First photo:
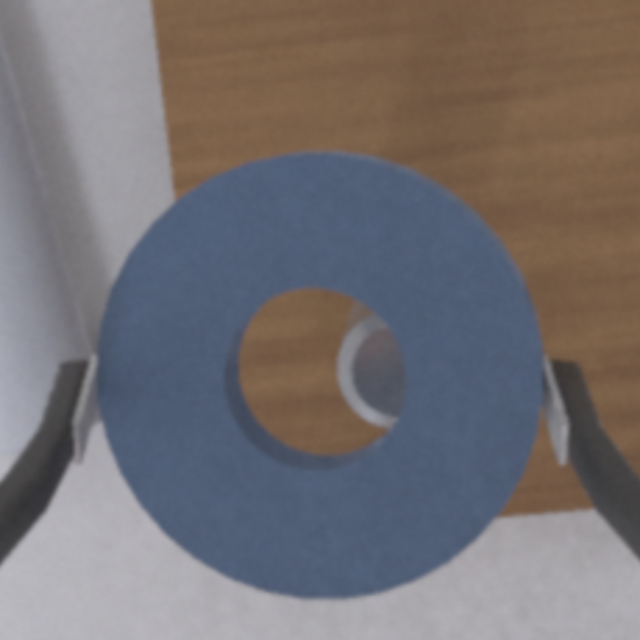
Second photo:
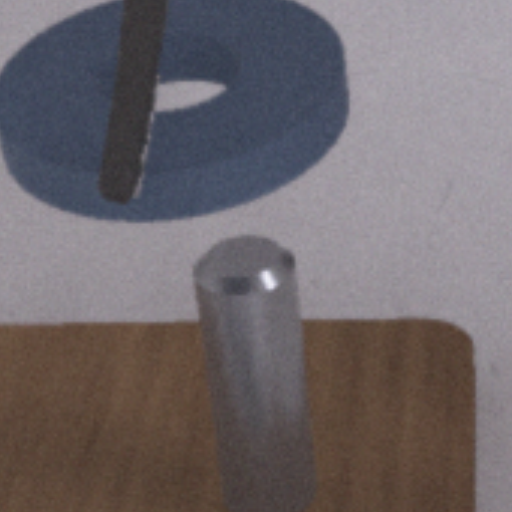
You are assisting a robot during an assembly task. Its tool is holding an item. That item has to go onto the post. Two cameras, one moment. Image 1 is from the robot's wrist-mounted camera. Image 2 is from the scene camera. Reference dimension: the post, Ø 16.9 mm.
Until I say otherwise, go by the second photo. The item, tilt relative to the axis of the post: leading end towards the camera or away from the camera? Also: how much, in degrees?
Away, 6°
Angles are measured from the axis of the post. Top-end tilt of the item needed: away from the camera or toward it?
The top end needs tilting 6° away from the camera.
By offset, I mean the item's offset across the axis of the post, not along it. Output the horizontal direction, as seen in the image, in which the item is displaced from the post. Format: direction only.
left
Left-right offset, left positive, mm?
7.7 mm
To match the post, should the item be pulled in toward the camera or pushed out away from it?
Pushed out
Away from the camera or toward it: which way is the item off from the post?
toward
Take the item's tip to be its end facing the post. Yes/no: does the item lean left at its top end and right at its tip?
yes
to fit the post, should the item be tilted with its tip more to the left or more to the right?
left
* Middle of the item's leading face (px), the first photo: [325, 368]
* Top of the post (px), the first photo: [397, 371]
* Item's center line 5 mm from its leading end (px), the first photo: [318, 375]
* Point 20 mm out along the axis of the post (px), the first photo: [396, 397]
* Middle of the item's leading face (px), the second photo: [176, 118]
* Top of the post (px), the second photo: [243, 256]
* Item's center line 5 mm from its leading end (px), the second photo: [171, 90]
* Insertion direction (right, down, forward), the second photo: [0.07, 0.89, 0.46]
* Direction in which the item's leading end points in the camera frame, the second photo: [0.09, 0.83, 0.54]
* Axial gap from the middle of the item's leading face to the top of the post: 29.5 mm
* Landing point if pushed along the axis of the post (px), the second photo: [198, 283]
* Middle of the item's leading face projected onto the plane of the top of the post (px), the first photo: [335, 333]
